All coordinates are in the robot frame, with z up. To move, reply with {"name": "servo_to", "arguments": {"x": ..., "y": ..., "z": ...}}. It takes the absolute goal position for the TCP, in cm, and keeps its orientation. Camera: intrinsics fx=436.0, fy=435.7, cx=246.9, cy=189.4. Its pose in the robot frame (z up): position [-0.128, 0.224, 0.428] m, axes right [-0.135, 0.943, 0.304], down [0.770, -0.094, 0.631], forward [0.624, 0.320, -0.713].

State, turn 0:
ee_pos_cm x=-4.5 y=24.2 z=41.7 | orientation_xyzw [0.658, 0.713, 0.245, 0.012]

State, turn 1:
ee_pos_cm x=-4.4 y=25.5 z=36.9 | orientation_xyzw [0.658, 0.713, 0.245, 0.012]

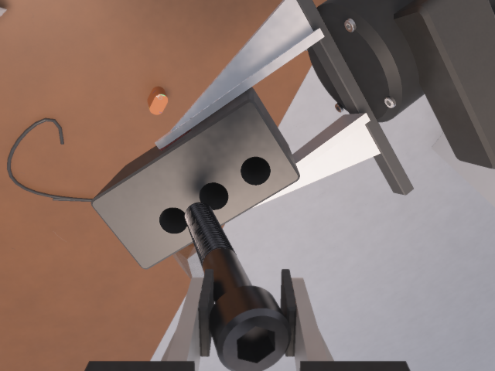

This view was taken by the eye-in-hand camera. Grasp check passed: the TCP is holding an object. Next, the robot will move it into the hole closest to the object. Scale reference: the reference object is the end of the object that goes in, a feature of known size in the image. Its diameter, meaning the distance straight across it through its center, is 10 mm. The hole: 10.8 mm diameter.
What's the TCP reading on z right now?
36.9
